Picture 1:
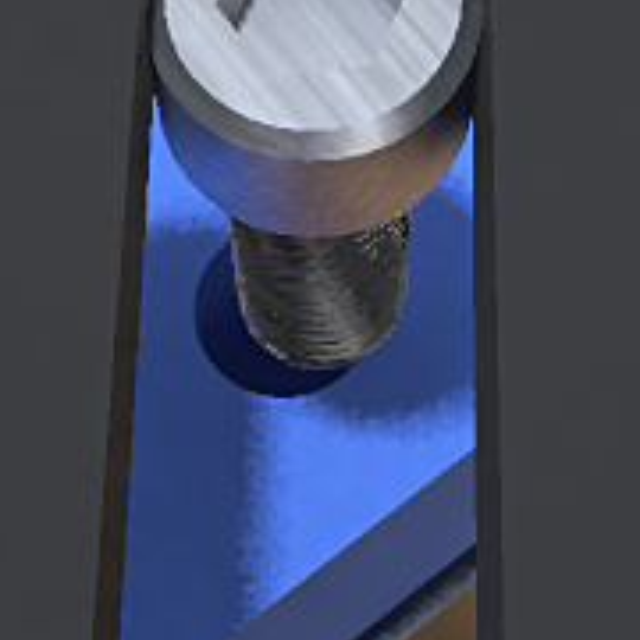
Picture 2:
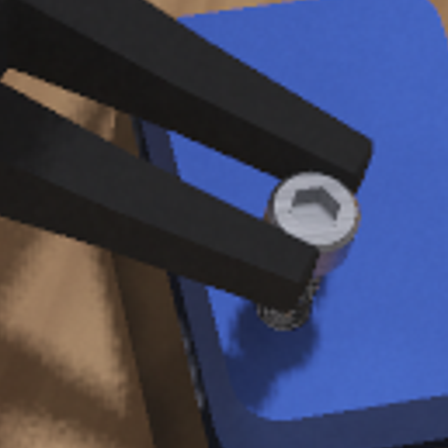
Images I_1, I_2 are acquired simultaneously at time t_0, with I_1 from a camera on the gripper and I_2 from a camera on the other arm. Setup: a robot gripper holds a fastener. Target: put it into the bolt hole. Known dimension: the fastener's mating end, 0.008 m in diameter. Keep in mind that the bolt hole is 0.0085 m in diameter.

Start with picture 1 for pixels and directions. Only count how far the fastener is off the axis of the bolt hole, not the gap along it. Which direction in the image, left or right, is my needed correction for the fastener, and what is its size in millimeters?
Left, 2 mm
